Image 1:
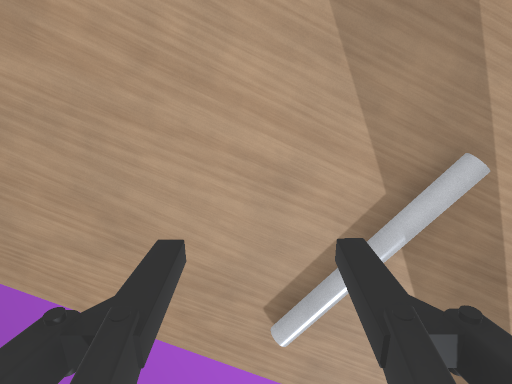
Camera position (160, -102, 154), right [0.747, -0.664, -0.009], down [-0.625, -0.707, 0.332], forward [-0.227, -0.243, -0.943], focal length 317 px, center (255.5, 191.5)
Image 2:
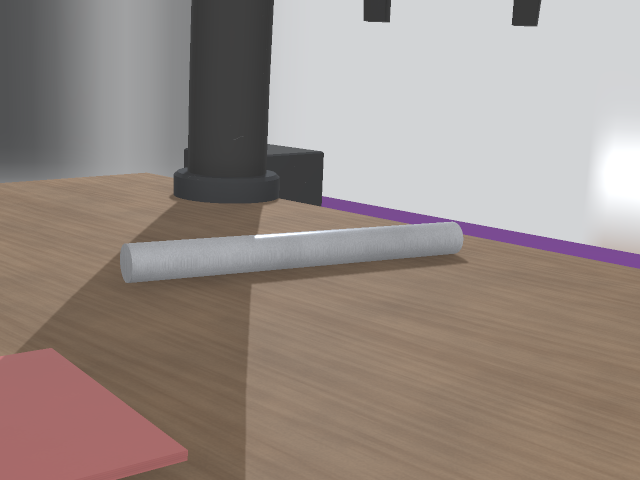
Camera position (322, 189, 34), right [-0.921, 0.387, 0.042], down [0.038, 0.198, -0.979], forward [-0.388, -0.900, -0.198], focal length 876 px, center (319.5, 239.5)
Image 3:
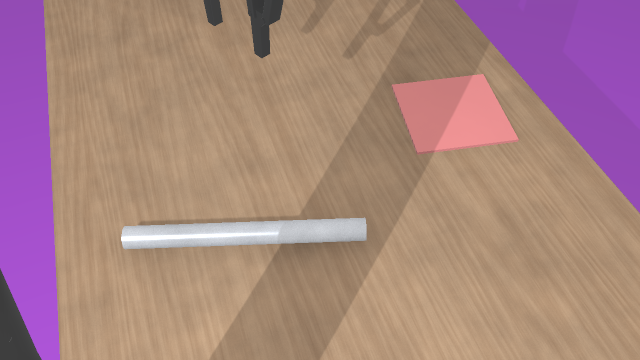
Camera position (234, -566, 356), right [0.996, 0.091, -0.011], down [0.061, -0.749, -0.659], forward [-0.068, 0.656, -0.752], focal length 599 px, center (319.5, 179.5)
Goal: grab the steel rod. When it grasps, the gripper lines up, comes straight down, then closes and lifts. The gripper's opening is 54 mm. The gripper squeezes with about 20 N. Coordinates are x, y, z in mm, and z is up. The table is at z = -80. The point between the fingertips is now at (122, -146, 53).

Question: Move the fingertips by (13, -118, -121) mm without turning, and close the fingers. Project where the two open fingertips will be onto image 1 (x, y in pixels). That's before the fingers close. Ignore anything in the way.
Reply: (335, 262) and (403, 262)

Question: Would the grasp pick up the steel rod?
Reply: No.
